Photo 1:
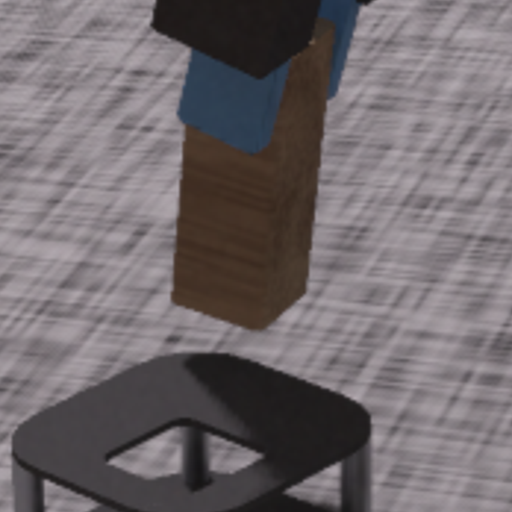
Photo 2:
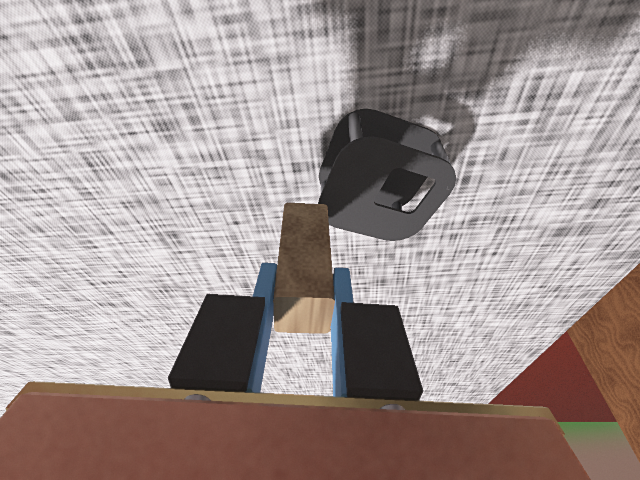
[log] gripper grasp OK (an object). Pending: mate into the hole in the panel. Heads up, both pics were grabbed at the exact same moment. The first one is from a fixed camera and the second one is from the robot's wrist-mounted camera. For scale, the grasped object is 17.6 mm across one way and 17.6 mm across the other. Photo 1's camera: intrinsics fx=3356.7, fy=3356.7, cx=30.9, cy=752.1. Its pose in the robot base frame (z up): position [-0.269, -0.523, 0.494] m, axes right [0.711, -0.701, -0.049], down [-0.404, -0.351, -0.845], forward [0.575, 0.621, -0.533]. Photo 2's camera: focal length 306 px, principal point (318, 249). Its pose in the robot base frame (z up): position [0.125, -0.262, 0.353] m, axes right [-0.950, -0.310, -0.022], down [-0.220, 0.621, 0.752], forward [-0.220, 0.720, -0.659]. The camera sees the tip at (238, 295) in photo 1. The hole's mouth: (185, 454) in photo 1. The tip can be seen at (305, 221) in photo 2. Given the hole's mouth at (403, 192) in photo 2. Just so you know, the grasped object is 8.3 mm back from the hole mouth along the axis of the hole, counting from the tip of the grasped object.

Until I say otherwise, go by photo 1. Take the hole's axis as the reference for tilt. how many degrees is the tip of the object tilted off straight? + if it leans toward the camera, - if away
-5.4°
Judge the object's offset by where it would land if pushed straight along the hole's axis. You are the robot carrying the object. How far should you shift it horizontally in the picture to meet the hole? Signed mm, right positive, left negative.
-9.1 mm
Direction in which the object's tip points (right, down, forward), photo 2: [-0.02, -0.66, 0.75]
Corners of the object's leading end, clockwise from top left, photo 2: (283, 202), (328, 204), (324, 238), (283, 236)
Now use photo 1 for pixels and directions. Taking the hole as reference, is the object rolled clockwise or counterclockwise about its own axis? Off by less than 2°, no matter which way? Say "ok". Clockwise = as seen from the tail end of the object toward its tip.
Counterclockwise
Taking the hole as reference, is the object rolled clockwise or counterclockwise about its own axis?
Counterclockwise
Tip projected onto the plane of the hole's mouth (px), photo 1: (239, 341)
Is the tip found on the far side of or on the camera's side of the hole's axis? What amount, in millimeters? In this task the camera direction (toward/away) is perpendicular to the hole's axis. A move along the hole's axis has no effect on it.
Far side, 40.5 mm
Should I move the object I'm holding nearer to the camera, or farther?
I should move it nearer.
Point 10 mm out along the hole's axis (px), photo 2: (408, 208)
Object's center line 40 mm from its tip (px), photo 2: (303, 295)
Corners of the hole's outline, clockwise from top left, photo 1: (96, 458), (182, 414), (274, 451), (188, 496)
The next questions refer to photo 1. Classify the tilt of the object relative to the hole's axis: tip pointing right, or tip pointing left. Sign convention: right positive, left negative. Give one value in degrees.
-5.5
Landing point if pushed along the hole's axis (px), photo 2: (306, 207)
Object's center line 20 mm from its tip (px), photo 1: (248, 187)
